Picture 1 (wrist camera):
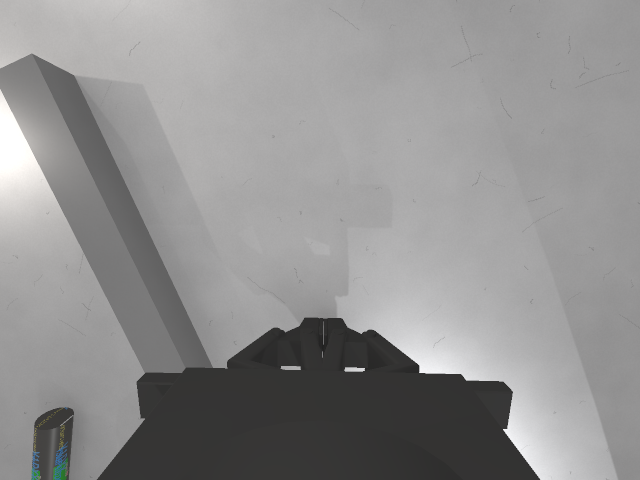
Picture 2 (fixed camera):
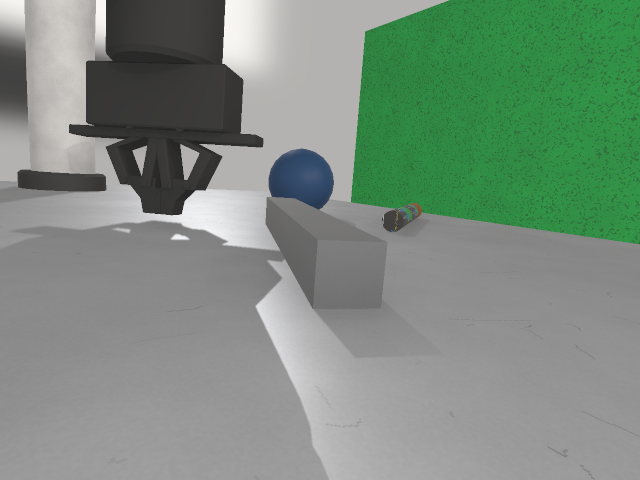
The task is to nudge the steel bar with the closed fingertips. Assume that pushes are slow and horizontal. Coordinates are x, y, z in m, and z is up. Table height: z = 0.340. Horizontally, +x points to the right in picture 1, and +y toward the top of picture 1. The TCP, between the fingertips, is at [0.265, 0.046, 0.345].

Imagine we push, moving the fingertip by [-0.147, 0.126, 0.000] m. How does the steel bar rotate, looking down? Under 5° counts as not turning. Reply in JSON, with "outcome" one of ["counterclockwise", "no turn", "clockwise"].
{"outcome": "counterclockwise"}

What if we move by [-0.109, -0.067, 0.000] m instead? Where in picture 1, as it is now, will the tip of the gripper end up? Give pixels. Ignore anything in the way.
[135, 437]
